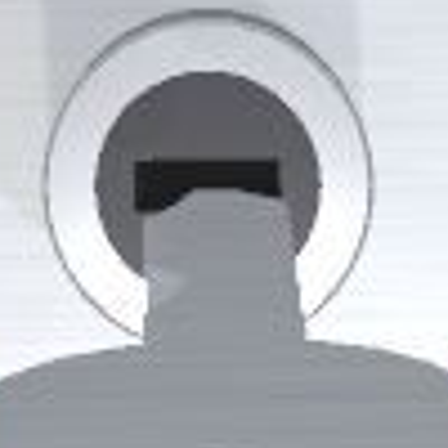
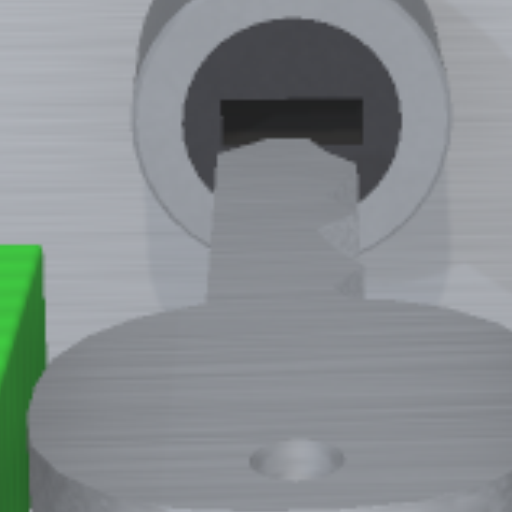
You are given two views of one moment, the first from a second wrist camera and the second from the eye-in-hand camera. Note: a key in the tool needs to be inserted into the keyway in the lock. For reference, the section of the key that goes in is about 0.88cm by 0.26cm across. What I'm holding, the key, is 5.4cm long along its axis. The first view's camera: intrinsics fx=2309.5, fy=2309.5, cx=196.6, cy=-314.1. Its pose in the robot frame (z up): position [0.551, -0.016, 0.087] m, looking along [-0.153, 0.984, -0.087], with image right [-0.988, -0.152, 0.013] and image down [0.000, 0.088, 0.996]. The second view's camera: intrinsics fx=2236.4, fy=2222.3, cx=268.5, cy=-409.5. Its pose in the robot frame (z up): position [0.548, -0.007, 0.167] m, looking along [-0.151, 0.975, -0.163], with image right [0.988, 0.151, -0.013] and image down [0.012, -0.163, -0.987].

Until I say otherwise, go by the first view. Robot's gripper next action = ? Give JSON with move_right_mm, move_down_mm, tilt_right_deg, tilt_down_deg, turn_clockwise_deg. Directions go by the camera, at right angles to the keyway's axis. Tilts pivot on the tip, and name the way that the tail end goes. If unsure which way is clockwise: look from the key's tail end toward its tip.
{"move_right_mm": -0.4, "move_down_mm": -0.7, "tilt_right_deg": -1, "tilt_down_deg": -7, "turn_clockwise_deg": 1}
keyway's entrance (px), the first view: (208, 185)
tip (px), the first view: (214, 211)
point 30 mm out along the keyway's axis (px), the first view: (205, 259)
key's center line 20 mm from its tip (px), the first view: (217, 311)
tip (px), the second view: (287, 158)
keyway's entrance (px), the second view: (291, 122)
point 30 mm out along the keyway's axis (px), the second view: (303, 341)
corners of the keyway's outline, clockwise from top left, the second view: (220, 99), (362, 97), (362, 144), (221, 146)
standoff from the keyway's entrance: 7 mm
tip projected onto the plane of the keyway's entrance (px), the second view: (285, 112)
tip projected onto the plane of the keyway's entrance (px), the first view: (214, 195)
